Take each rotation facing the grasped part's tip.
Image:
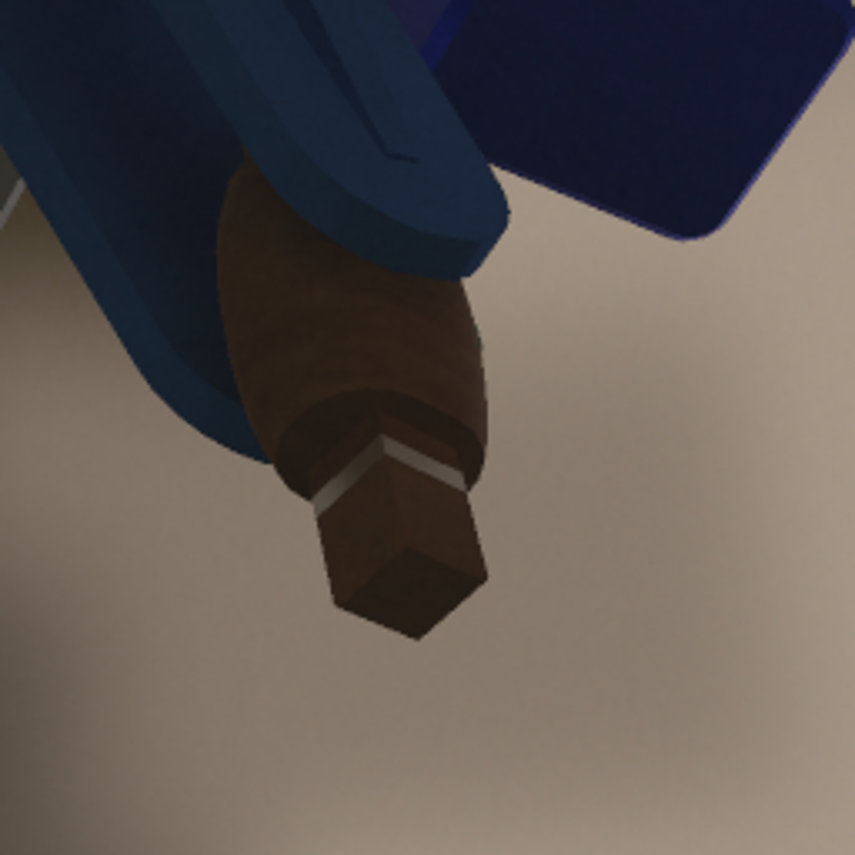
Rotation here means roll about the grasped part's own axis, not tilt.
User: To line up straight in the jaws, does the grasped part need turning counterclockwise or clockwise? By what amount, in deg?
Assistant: 10° counterclockwise
